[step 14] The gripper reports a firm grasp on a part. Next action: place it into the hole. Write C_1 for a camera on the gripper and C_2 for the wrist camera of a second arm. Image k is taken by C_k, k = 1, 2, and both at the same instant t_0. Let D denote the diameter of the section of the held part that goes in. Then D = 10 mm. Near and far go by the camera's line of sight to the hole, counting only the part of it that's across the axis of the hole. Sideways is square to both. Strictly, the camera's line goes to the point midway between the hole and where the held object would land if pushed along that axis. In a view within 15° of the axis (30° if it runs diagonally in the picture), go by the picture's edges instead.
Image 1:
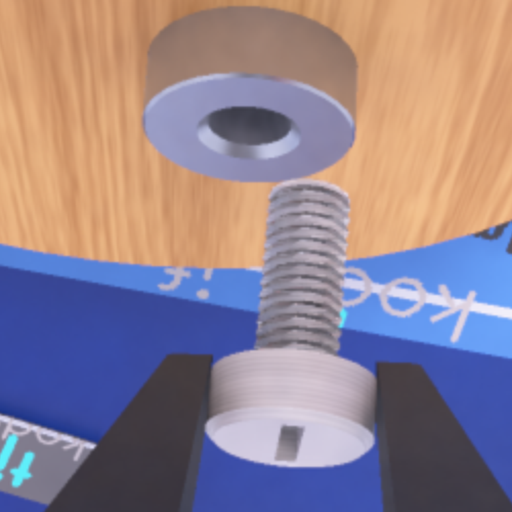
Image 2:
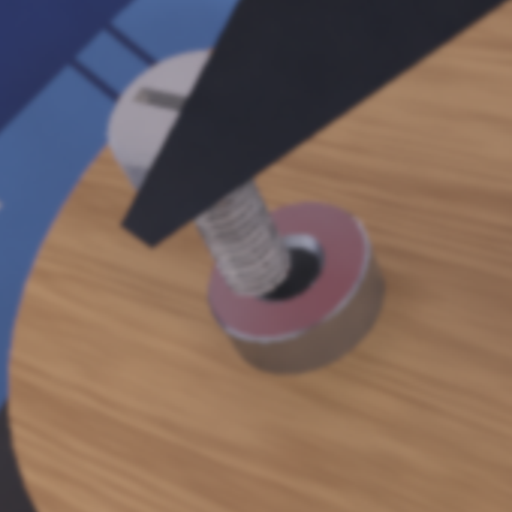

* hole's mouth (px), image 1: (249, 133)
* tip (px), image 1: (310, 196)
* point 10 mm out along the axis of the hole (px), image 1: (244, 205)
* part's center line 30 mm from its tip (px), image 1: (289, 434)
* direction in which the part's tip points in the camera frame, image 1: [0.07, -0.93, 0.37]
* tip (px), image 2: (258, 270)
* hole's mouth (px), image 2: (285, 268)
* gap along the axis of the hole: 10.8 mm
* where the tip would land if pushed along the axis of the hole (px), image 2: (283, 314)
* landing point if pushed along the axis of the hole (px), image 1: (313, 118)
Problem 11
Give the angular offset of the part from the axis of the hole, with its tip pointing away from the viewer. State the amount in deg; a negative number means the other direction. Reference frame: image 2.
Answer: -2
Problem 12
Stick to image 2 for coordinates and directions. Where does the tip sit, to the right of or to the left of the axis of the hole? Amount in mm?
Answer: left, 3.6 mm
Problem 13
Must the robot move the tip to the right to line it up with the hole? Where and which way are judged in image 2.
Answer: yes
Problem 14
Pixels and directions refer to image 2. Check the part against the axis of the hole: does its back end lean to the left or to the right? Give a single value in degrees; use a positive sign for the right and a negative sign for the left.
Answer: 2
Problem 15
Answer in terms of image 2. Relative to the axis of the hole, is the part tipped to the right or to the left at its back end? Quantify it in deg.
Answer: right, 2°
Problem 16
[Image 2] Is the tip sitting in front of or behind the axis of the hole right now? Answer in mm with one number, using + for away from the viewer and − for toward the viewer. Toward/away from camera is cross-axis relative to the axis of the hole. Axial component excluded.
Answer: -8.3
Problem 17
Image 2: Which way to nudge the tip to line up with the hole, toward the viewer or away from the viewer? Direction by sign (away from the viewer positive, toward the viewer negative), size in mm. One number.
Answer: 8.3
